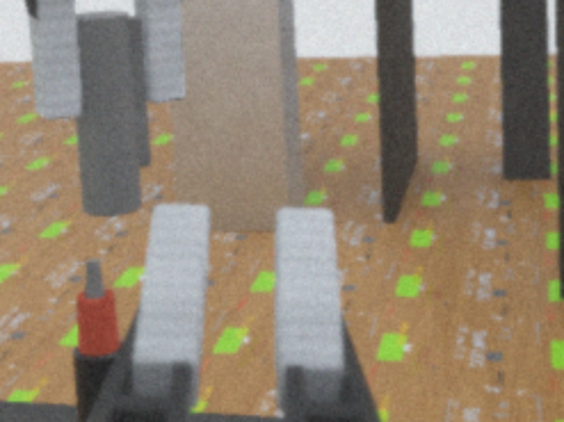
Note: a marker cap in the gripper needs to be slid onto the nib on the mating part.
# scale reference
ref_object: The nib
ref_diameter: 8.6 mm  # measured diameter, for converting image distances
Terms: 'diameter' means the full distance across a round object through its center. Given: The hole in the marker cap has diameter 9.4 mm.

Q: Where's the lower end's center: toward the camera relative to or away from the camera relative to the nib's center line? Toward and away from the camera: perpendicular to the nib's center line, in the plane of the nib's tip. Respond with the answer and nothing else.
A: away
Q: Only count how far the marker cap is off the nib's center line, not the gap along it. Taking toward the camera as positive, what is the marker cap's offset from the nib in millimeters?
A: -7.1 mm
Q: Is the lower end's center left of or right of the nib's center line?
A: right
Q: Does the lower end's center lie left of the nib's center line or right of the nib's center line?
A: right
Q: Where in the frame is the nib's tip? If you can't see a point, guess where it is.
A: (92, 260)
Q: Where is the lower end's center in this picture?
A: (112, 208)
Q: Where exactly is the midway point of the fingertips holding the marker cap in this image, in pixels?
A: (111, 105)
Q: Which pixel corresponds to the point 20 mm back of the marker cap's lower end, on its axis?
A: (105, 114)
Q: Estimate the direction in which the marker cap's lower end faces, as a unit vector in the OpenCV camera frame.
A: [0.06, 0.99, 0.15]
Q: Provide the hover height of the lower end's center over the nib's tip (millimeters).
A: 8.5
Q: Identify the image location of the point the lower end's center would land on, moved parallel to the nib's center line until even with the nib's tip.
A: (115, 247)
